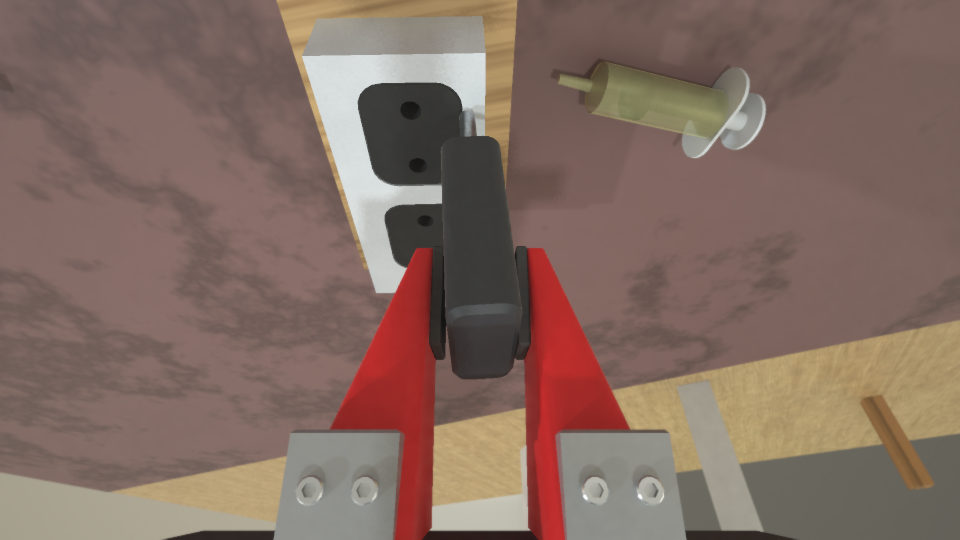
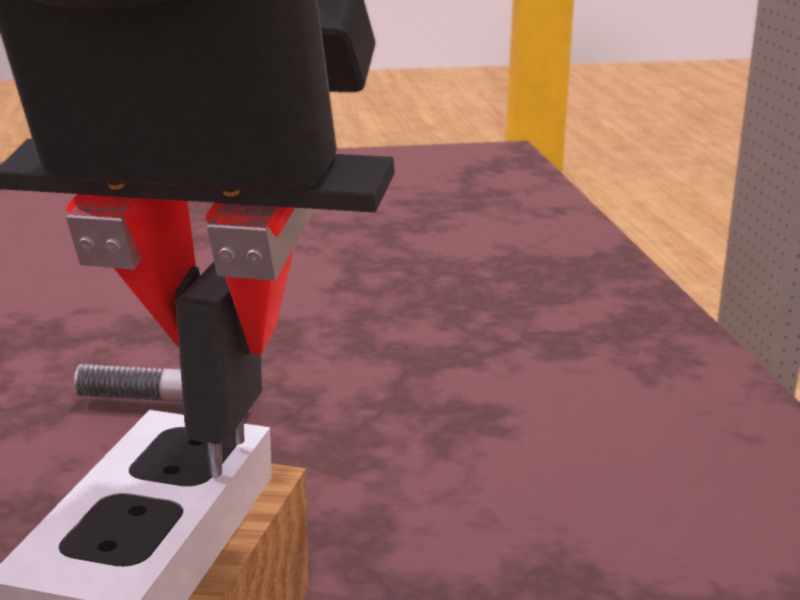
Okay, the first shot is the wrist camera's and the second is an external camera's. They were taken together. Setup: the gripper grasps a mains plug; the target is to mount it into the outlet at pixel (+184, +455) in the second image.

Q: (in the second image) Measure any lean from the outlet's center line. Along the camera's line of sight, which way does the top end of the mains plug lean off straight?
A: Toward the camera
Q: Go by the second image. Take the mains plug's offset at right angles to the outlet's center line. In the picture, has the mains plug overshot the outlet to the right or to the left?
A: It has overshot to the right.
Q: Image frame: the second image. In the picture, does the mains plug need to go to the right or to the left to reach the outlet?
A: It needs to go to the left.
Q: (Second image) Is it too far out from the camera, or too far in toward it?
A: Too far in toward the camera, 6.9 mm.
